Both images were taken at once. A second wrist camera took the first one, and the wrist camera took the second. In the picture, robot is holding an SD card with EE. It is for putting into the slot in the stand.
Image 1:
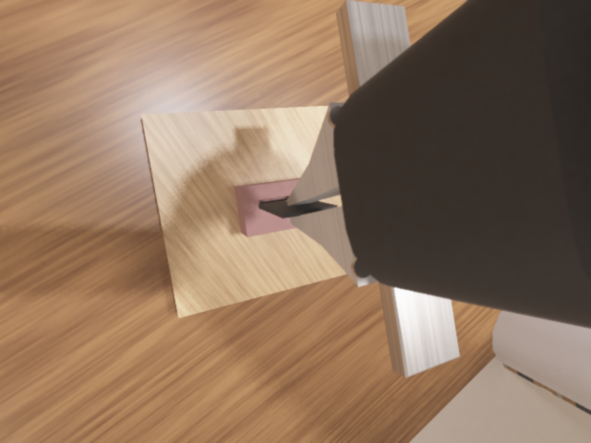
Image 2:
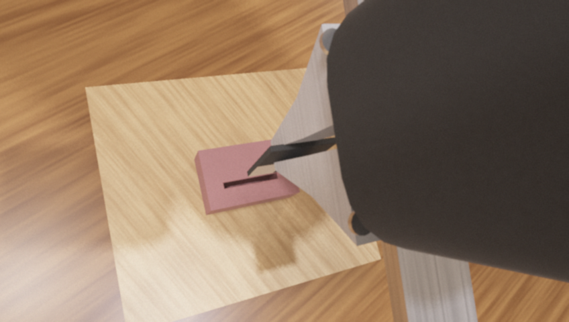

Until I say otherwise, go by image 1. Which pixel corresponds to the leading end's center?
(282, 202)

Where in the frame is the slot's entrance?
(281, 199)

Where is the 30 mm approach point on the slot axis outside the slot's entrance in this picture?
(304, 204)

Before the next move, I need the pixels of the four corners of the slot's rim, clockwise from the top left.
(259, 200), (302, 193), (302, 198), (259, 205)

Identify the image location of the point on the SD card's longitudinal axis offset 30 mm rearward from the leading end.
(309, 211)

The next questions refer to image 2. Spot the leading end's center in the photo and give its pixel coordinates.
(275, 169)

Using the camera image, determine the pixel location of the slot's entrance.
(251, 180)

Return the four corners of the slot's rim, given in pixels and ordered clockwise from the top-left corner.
(223, 182), (276, 172), (278, 178), (224, 188)

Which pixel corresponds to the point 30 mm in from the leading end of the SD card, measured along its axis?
(302, 145)

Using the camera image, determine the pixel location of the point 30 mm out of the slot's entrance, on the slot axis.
(271, 163)

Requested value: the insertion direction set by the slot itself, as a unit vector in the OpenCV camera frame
[-0.31, 0.24, 0.92]

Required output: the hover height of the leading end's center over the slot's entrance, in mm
17 mm

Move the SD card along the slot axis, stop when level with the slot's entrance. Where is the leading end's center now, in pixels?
(264, 178)

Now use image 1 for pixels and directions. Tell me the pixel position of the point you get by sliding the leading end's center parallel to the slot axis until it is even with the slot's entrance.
(270, 200)

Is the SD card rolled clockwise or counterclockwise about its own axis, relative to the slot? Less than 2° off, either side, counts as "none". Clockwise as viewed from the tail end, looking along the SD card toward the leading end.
none

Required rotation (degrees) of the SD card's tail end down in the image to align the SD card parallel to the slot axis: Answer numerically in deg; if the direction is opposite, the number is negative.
-2

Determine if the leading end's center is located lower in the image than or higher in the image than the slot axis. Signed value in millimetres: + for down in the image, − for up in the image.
2

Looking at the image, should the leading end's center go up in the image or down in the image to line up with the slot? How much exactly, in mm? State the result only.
Up, 2 mm

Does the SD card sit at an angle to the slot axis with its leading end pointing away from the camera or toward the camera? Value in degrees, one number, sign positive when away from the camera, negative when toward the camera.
0

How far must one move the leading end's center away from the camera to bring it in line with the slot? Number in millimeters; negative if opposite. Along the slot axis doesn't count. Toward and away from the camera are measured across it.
6

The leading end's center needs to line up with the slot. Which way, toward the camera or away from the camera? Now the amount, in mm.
Away, 6 mm

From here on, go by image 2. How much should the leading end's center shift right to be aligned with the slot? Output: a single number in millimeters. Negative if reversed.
-6

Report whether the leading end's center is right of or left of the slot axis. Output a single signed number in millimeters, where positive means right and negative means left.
6
